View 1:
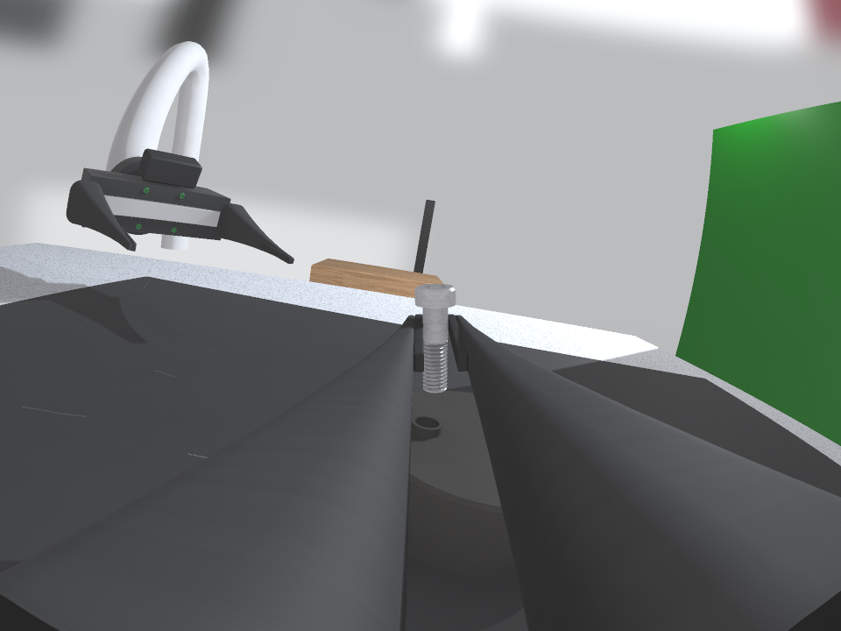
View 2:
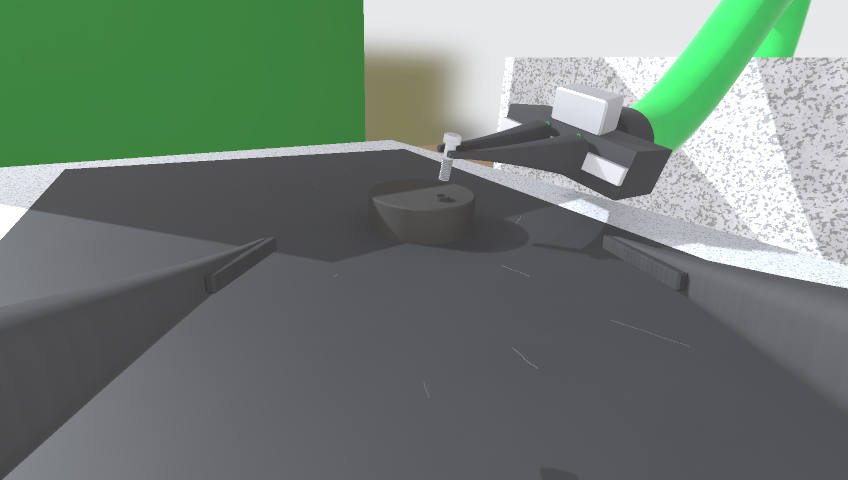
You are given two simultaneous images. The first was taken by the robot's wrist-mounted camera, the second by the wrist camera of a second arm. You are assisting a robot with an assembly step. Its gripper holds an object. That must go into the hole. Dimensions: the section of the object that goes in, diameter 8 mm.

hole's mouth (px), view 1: [427, 422]
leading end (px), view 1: [435, 388]
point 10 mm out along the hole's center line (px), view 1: [432, 395]
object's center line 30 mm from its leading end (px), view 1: [435, 296]
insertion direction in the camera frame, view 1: [-0.17, 0.97, 0.20]
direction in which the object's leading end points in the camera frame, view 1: [0.01, 0.97, 0.24]
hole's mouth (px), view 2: [442, 195]
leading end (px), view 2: [443, 179]
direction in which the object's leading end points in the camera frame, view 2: [-0.18, 0.85, 0.50]
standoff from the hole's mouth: 12.6 mm
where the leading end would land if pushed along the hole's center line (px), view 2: [442, 195]
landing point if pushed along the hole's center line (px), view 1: [428, 423]
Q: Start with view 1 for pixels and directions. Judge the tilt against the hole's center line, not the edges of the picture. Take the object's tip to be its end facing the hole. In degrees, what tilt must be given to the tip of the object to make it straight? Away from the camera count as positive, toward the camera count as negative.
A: -3°
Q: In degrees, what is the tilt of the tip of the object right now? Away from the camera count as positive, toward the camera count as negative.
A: +3°
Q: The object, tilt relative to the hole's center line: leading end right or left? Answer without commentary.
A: right
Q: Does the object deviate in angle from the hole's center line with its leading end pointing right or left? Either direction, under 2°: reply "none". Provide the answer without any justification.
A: right
